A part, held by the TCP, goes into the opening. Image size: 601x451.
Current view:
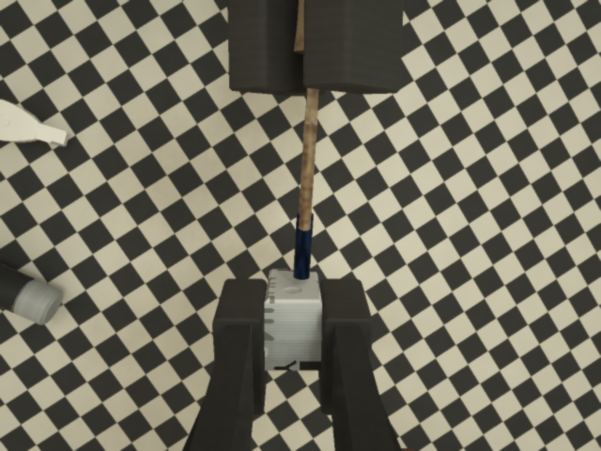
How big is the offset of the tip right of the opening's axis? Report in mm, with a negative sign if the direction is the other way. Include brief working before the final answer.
Tip at (301, 277), opening at (292, 290)
Gap along the axis ≈ 1.5 mm
Pushed straight in, it lands at (301, 283)
Its miss has a component of 9.0 px right
Scale that way ≈ 4.41 px/mm
Offset = 9.0 / 4.41 = 2.0 mm
Final answer: 2.0
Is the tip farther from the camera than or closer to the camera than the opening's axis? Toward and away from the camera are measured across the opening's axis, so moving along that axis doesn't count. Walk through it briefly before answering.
Tip at (301, 277), opening at (292, 290)
Gap along the axis ≈ 1.5 mm
Pushed straight in, it lands at (301, 283)
Its miss has a component of 6.6 px farther from the camera
Scale that way ≈ 1.43 px/mm
Offset = 6.6 / 1.43 = 4.6 mm
Final answer: Farther
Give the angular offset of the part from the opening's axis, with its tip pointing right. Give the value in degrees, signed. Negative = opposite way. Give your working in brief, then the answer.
Tip at (301, 277)
30 mm back along its center line: (309, 145)
If it were straight, that would be at (302, 145)
The difference has a component of 6.8 px right
At about 4.62 px/mm, that's 6.8 / 4.62 = 1.5 mm
Its back end leans asin(1.5 / 30) = 3° that way, so its tip points left
Final answer: -3
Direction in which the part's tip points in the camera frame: [-0.06, 0.97, 0.24]
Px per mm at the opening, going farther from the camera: 1.5
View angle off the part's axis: 71 deg
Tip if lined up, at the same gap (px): (292, 283)
